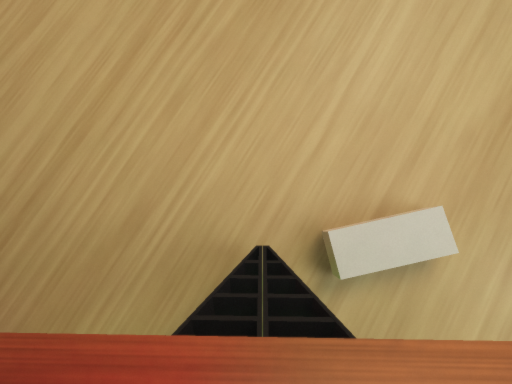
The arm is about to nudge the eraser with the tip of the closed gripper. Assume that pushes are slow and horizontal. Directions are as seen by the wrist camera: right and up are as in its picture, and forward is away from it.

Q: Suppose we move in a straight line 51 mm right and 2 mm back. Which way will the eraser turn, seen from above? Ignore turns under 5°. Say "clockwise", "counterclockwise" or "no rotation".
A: counterclockwise
